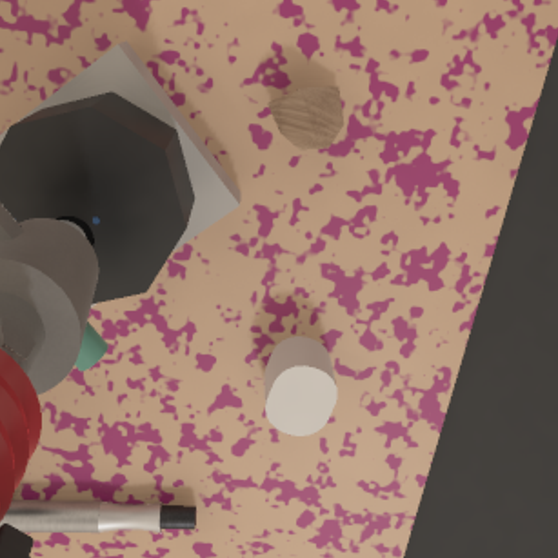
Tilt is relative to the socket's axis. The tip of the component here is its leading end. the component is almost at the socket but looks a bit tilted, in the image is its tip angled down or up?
its tip is angled up.

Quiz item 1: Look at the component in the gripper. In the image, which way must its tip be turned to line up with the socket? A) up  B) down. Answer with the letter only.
B

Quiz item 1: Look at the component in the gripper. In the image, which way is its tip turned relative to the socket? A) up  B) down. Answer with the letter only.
A
